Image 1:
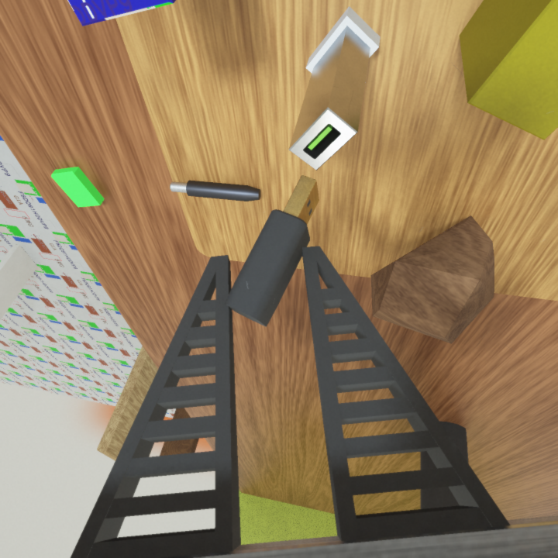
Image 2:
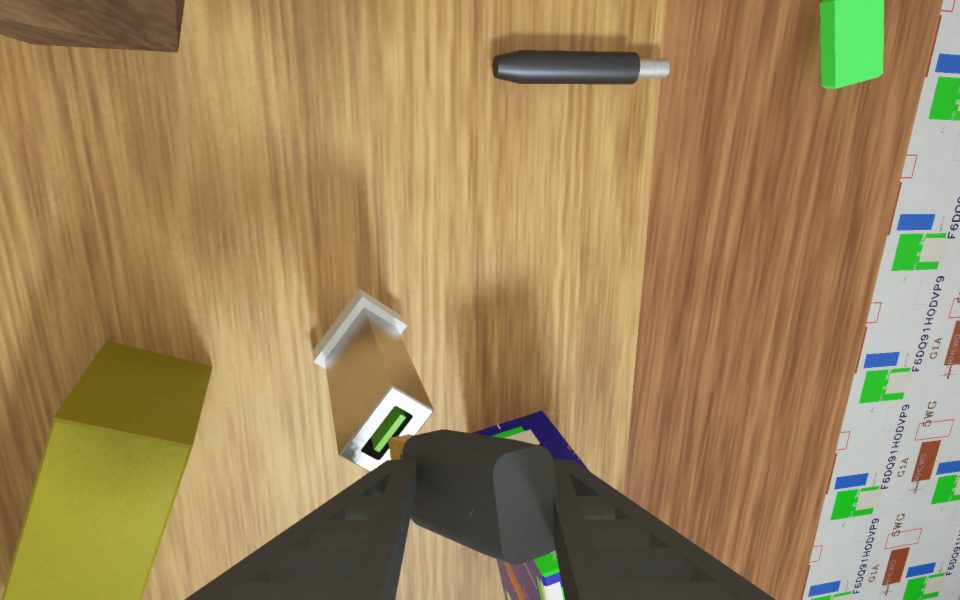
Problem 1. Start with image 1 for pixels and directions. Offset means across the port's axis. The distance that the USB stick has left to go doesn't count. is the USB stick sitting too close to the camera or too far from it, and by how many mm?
too far from the camera, 2 mm
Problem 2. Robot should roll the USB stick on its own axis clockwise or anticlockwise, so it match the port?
clockwise
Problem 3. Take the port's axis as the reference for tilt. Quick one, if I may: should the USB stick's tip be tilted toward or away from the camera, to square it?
Away
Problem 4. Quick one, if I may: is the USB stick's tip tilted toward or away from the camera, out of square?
Toward
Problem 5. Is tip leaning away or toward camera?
toward
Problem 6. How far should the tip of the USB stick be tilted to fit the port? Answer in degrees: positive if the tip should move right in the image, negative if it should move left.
-13.1°
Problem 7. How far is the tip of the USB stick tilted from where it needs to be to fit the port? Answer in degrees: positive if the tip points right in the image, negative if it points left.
+13.1°
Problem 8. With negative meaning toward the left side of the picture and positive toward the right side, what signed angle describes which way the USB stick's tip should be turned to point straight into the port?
-13.1°
